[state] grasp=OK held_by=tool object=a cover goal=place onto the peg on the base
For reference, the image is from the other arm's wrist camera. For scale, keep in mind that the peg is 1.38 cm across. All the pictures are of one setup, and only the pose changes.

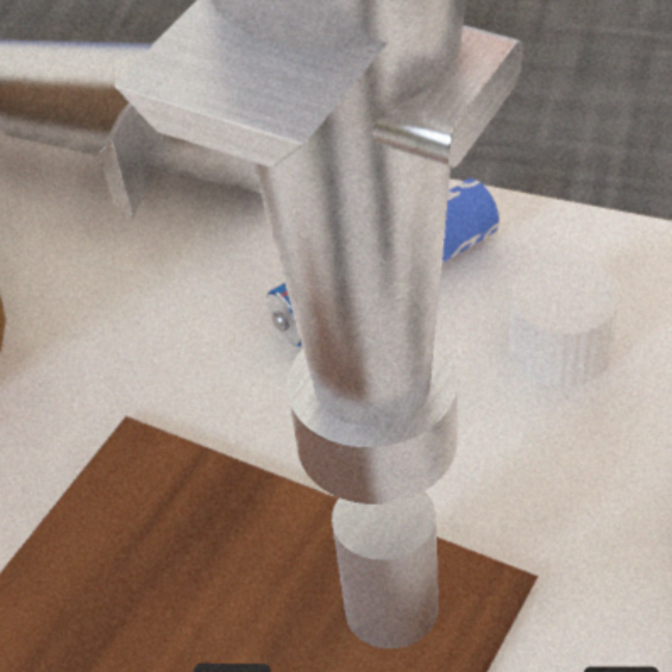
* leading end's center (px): x=377, y=441
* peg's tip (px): x=384, y=517
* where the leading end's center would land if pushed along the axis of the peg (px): x=384, y=517

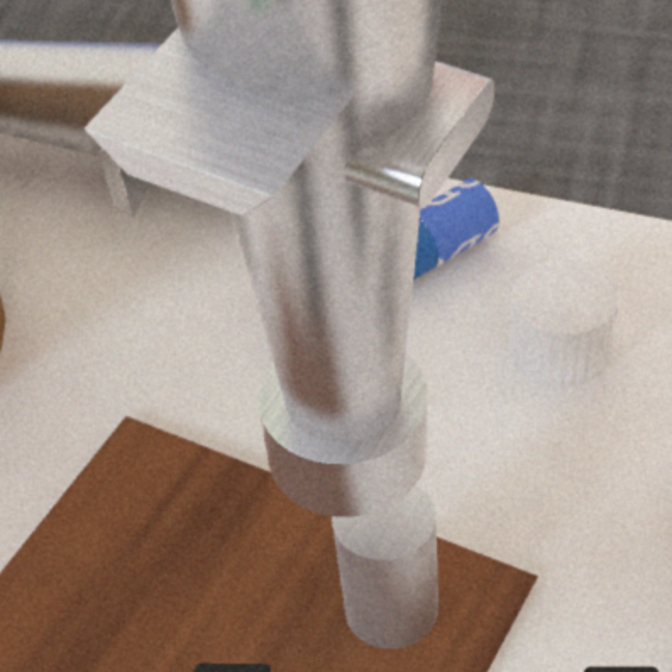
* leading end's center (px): x=347, y=452
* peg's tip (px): x=384, y=517
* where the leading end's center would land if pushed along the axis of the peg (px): x=355, y=519

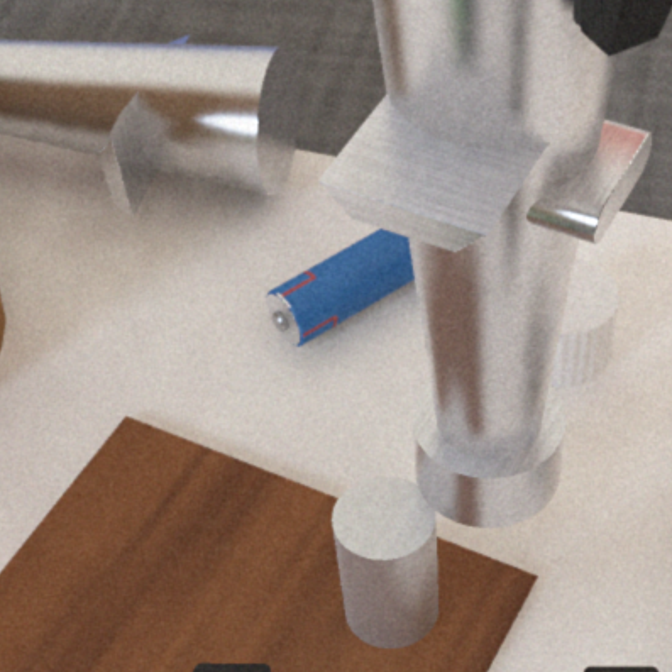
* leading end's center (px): x=487, y=470
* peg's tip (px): x=384, y=517
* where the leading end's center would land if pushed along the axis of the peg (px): x=487, y=471

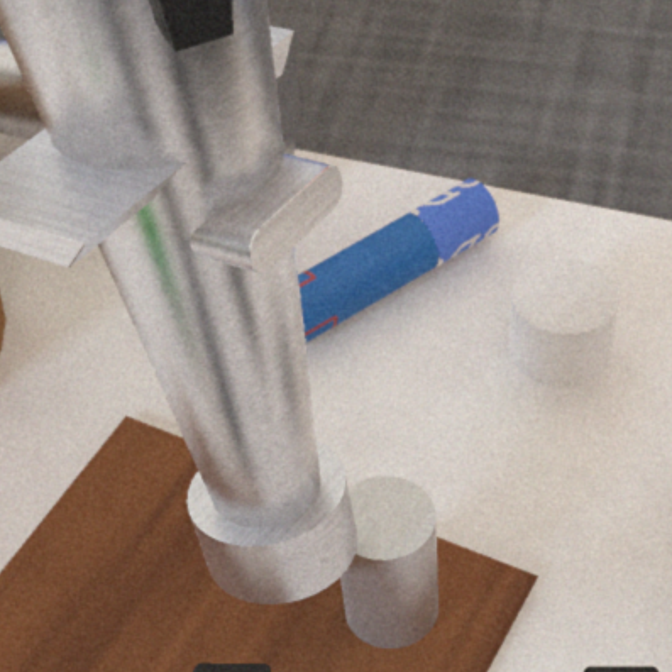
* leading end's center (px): x=282, y=547
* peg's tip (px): x=384, y=517
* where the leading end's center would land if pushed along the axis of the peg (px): x=284, y=555

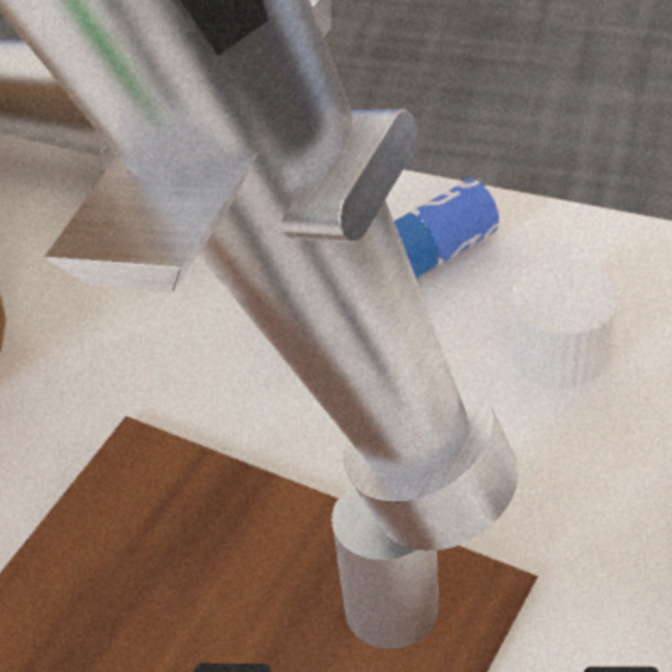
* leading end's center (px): x=446, y=488
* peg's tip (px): x=384, y=517
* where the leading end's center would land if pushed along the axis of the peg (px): x=447, y=514

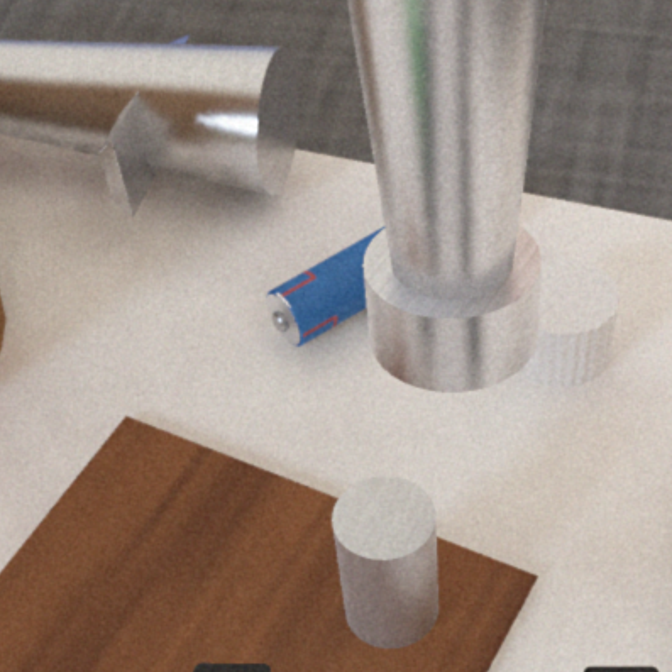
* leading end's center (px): x=453, y=336
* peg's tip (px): x=384, y=517
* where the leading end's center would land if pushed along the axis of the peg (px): x=454, y=480
